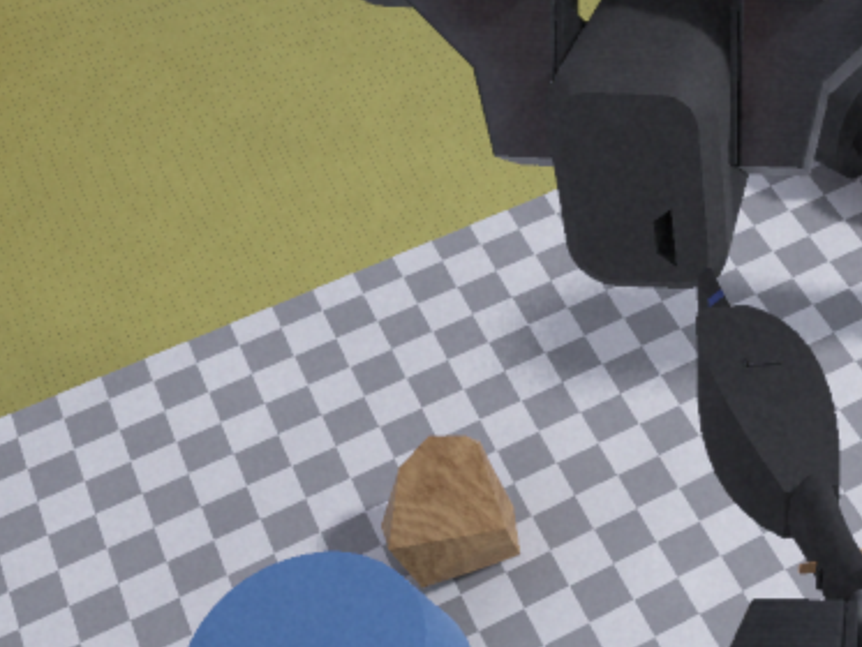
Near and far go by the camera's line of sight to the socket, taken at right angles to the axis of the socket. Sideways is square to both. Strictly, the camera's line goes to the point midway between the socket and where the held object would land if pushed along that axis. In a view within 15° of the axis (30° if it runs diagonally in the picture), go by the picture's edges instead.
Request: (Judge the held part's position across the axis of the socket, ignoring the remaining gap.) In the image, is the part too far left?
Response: No

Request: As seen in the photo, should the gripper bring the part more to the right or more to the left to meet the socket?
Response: It should bring it more to the left.

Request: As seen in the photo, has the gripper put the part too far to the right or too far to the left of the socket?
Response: It has put it too far to the right.

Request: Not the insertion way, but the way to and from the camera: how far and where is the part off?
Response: 2.2 mm too far from the camera

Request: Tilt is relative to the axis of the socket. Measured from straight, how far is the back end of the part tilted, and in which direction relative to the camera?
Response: 8.4°, toward the camera

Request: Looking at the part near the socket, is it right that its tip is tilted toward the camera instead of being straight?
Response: No

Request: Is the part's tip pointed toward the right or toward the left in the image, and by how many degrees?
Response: Toward the left, 19.6°
